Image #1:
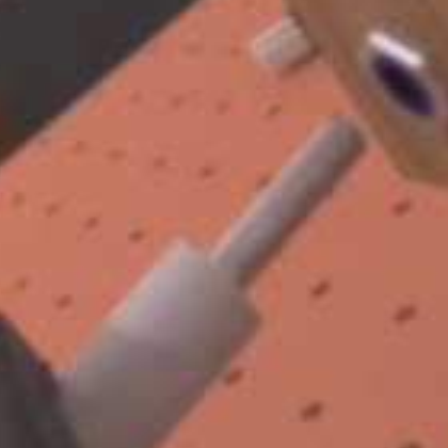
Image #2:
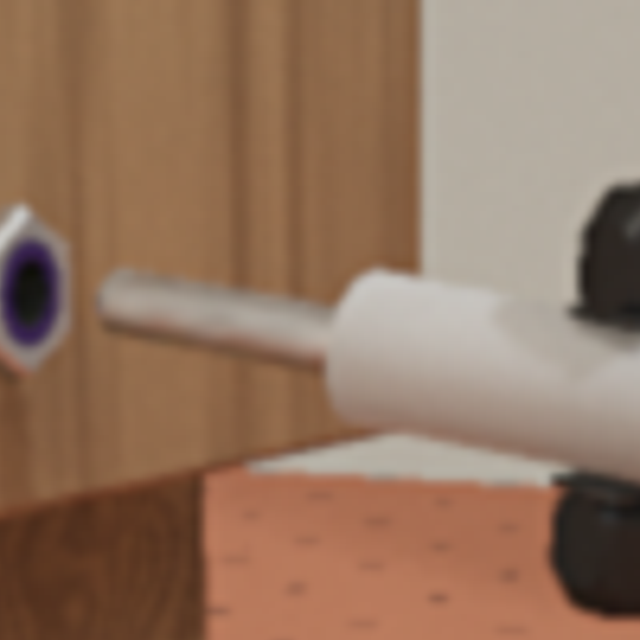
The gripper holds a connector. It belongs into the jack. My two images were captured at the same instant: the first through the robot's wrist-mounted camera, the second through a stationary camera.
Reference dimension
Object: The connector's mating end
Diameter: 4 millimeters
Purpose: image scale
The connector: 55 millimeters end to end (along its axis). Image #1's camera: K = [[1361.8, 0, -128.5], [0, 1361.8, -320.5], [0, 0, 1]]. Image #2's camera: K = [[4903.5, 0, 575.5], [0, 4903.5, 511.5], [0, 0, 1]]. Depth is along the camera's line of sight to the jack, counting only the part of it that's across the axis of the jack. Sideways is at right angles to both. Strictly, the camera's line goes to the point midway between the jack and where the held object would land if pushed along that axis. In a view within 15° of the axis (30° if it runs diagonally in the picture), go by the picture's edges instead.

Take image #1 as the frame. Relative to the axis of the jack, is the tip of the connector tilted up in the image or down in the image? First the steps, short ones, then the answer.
Tip at x=351, y=129
30 mm back along its center line: x=120, y=396
If it were straight, that would be at x=94, y=359
The difference has a component of 45.5 px down in the image
At about 14.07 px/mm, that's 45.5 / 14.07 = 3.2 mm
Its rear end leans asin(3.2 / 30) = 6° that way, so its tip points up in the image
Answer: Up

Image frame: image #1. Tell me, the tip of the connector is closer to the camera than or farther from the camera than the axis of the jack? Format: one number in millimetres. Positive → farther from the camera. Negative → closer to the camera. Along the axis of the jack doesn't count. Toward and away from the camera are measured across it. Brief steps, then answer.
Image #1: tip at x=351, y=129, jack at x=402, y=86
Image #2: tip at x=109, y=299, jack at x=30, y=293
Let g be the gap along the axis, d the offset away from image #1's camera, and s the offset downward in image #1
s ≈ -0.2 mm
In image #1 it looks 5.8 mm out along the axis: 0.9 g + 0.44 d = 5.8
In image #2 it looks 4.7 mm out along the axis: 0.82 g - 0.49 d + 0.3 s = 4.7
Solving: g = 6.2 mm, d = 0.6 mm
Answer: 0.6

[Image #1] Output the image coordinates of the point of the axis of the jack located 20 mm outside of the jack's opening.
x=241, y=230

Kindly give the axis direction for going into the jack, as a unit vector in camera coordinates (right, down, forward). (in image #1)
[0.80, -0.50, 0.33]

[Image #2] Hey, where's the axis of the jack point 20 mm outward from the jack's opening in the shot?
x=313, y=306

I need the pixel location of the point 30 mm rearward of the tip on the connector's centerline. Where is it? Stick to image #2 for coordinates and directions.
x=547, y=383

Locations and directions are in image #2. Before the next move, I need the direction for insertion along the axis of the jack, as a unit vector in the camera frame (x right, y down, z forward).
[-0.88, -0.06, 0.47]

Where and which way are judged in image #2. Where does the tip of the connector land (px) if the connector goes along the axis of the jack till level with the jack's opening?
x=24, y=295

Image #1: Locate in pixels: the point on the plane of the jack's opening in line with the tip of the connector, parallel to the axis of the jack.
x=399, y=86

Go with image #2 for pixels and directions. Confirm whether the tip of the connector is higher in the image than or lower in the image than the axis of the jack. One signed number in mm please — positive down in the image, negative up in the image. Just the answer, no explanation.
0.2
